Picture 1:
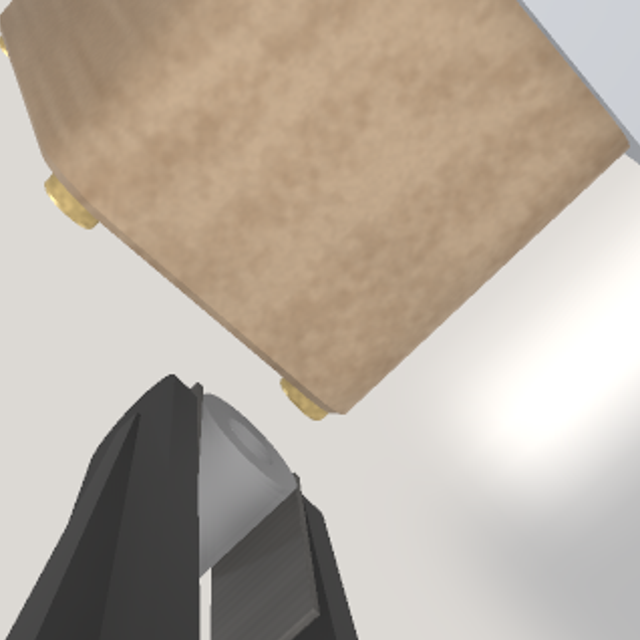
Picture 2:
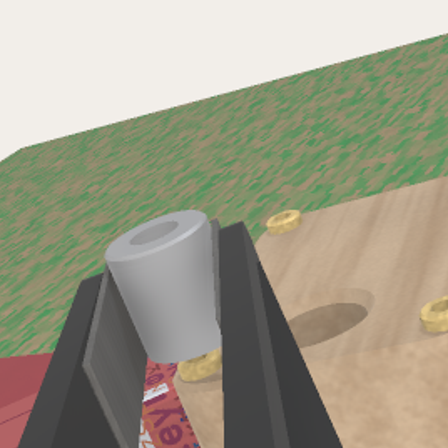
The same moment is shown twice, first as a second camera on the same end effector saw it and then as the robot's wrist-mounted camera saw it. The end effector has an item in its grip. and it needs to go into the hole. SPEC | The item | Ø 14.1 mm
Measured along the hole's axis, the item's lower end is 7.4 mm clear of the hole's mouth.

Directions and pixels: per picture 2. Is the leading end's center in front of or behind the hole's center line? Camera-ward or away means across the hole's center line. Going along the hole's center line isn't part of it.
In front
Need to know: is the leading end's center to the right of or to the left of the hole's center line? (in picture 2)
Left
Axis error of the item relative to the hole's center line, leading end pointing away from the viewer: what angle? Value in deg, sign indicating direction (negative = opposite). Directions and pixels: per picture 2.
0.0
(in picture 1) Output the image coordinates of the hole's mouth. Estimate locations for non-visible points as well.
(201, 276)
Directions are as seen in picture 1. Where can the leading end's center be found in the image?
(250, 441)
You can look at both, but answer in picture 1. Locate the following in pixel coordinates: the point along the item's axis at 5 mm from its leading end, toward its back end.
(217, 472)
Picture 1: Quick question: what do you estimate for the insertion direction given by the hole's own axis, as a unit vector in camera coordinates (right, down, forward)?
[0.69, -0.67, -0.27]
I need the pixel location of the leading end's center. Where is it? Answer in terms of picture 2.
(197, 335)
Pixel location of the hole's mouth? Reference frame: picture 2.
(313, 318)
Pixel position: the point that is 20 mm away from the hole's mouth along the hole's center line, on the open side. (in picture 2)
(265, 190)
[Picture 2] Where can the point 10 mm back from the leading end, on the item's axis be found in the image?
(169, 269)
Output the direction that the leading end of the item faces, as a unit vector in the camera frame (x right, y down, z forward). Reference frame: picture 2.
[0.37, 0.87, 0.31]
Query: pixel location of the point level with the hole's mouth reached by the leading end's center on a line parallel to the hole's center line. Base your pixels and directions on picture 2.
(217, 383)
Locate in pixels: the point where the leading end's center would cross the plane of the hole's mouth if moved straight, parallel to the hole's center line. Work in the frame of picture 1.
(300, 393)
